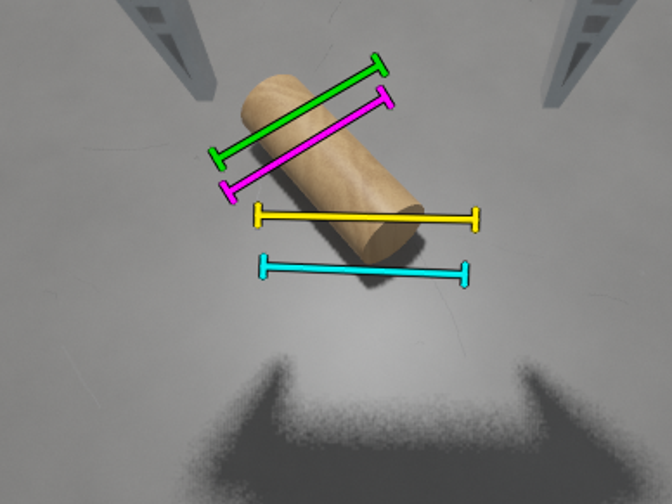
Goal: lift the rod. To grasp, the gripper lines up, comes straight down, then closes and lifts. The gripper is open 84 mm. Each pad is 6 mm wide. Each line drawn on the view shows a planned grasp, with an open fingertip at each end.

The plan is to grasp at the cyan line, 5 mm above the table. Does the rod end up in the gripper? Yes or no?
No
